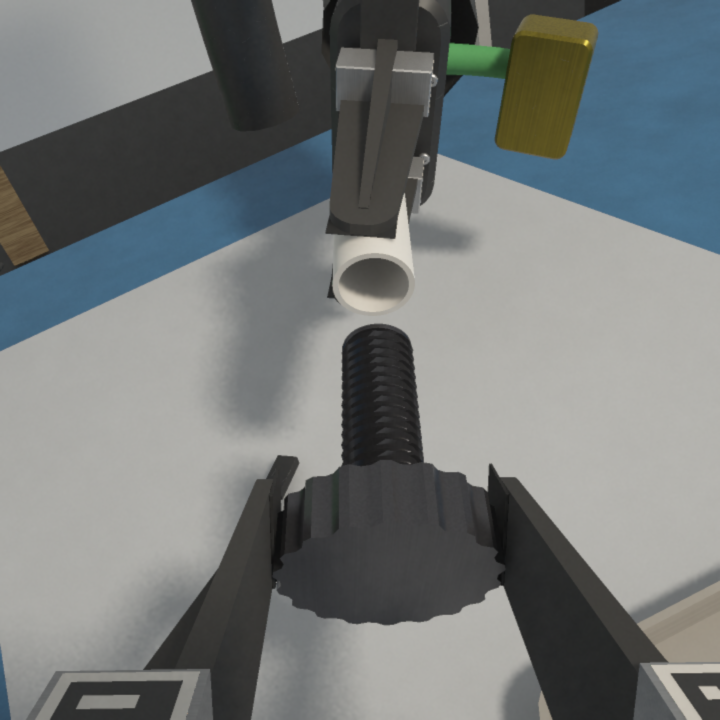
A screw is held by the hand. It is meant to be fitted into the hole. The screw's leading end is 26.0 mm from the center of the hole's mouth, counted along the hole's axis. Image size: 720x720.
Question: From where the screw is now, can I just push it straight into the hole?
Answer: Yes. It's lined up and straight, so push it straight in.
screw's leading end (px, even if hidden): [376, 347]
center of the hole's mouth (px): [373, 285]
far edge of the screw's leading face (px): [378, 369]
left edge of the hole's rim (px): [338, 287]
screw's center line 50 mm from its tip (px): [384, 505]
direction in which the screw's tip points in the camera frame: [-0.02, -0.73, 0.68]
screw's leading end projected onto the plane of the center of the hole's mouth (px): [373, 285]
